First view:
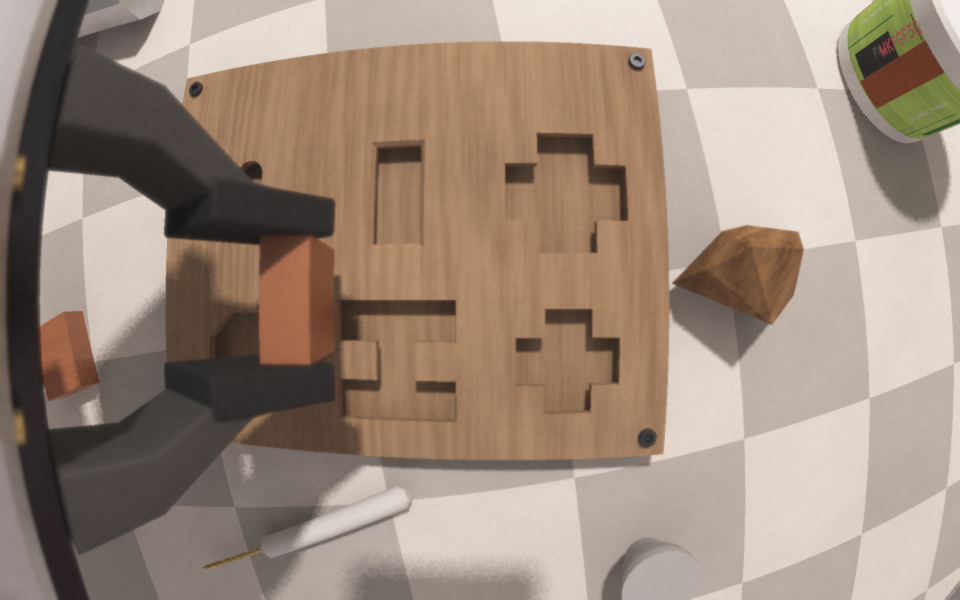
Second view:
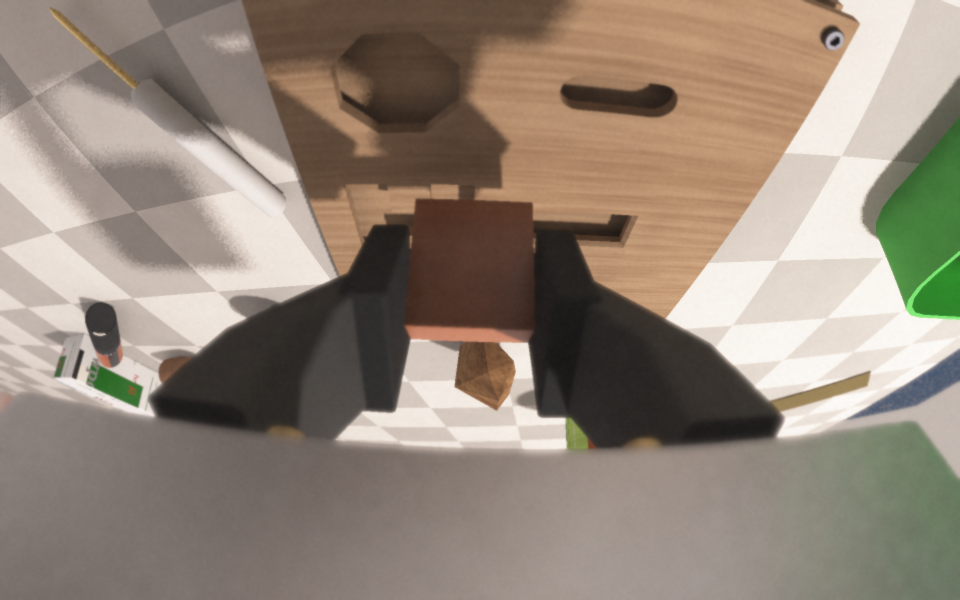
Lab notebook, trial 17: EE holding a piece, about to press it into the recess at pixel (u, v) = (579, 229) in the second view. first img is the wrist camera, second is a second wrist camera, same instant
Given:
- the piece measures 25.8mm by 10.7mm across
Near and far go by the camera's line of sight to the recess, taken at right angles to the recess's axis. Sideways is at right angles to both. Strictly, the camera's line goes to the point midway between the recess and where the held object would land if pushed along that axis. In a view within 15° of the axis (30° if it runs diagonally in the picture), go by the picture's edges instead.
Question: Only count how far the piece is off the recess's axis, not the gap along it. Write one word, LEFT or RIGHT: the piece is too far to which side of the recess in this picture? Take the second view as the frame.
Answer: LEFT
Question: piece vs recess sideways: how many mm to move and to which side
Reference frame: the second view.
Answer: 26 mm, right
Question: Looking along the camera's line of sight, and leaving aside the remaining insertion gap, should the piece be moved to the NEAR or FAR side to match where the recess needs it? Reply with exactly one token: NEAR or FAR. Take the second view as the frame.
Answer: FAR
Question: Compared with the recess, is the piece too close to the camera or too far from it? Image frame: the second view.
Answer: Too close
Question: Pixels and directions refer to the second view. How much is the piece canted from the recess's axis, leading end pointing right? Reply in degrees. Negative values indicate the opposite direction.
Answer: 2
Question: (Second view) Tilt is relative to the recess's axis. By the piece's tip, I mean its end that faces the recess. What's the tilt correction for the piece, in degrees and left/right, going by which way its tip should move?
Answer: 2° left
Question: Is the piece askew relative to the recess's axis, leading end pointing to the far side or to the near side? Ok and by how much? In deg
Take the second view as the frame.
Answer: 10 degrees to the near side
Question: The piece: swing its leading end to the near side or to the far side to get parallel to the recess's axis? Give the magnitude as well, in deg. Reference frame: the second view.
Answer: 10 degrees to the far side
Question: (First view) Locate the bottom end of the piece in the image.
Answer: [313, 300]
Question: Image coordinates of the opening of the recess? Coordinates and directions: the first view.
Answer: [396, 192]
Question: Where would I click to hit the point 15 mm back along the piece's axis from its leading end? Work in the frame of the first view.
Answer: [300, 300]
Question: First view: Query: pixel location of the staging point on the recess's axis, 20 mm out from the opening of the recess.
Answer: [378, 173]
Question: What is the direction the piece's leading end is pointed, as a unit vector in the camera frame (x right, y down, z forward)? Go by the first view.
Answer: [-0.13, 0.00, 0.99]
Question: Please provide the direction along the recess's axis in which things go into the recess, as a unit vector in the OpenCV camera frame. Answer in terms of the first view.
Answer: [0.04, 0.01, 1.00]
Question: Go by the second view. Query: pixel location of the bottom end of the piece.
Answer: [473, 211]
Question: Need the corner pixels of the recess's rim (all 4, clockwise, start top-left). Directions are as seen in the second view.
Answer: [532, 212], [633, 218], [620, 245], [526, 241]
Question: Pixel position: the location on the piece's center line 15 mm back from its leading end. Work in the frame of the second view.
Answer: [471, 271]
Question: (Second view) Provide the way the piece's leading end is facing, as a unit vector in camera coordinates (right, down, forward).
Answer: [0.03, -0.95, 0.32]
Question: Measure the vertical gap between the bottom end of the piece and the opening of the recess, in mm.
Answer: 11
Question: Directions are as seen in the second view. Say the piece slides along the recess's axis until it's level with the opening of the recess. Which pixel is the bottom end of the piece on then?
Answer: [474, 177]
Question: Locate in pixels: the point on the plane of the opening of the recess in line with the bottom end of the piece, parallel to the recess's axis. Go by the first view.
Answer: [327, 300]
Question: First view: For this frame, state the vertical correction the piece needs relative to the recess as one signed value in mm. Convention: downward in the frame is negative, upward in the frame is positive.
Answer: +35 mm
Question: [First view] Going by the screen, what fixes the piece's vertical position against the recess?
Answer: Bring it higher
